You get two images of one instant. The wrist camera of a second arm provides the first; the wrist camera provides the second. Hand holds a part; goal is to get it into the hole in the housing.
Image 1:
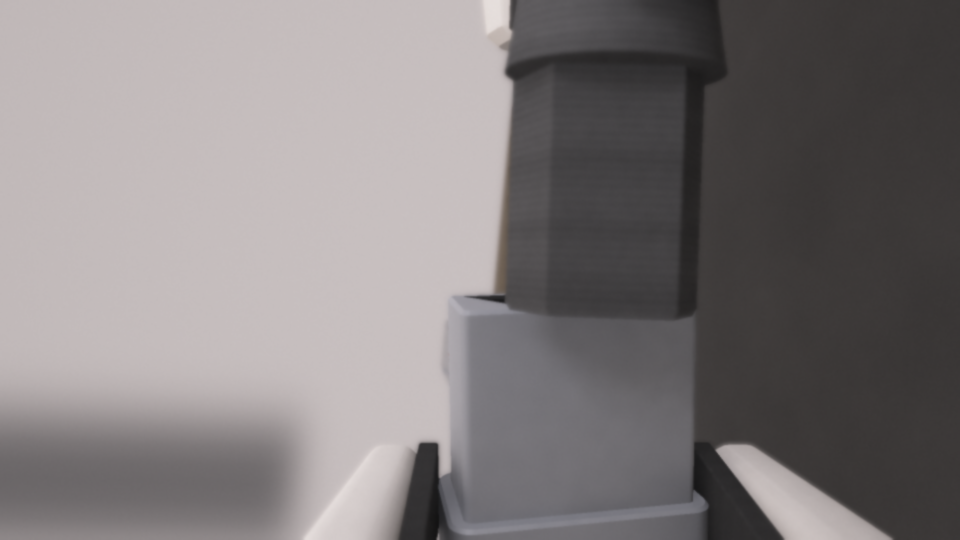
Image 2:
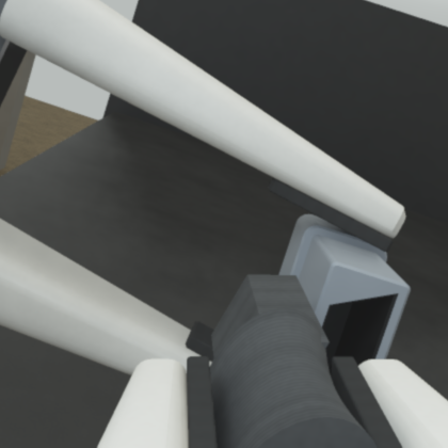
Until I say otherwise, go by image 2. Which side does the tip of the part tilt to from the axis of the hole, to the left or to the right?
left
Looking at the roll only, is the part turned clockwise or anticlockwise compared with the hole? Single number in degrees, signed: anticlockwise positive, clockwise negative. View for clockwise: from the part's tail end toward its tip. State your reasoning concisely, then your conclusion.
Across its tip, its midline runs from (229, 303) to (264, 322)
Matched to the hole, that would run from (228, 307) to (266, 318)
So it's rolled about 12° clockwise
Answer: -12
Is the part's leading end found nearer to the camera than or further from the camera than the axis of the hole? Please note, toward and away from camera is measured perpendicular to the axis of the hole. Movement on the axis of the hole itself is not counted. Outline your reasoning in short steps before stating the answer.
Image 2: tip at (247, 312), hole at (345, 352)
Image 1: tip at (605, 315), hole at (566, 298)
Let g be the gap along the axis, d the offset away from image 2's camera, and s the offset to the right in image 2
s ≈ -11.3 mm
In image 2 it looks -10.0 mm out along the axis: 0.37 g + 0.92 d + 0.13 s = -10.0
In image 1 it looks -1.4 mm out along the axis: 0.99 g + 0.11 d + 0.09 s = -1.4
Solving: g = 0.7 mm, d = -9.5 mm
Answer: nearer
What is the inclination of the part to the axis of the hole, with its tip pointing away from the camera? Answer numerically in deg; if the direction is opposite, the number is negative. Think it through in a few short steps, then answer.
Tip at (247, 312)
30 mm back along its center line: (276, 430)
If it were straight, that would be at (258, 405)
The difference has a component of 29.6 px further from the camera
At about 10.1 px/mm, that's 29.6 / 10.1 = 2.9 mm
Its tail end leans asin(2.9 / 30) = 6° that way, so its tip points nearer to the camera
Answer: -6
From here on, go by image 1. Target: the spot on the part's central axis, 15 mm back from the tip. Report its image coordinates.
(611, 129)
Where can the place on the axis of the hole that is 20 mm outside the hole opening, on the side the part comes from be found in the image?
(566, 100)
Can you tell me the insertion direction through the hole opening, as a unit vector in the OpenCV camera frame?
[0.01, 0.99, 0.10]
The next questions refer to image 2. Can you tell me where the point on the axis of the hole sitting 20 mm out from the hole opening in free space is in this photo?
(376, 416)
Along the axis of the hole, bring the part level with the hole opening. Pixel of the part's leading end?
(247, 311)
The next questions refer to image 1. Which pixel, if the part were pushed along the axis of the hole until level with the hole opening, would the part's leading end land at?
(605, 323)
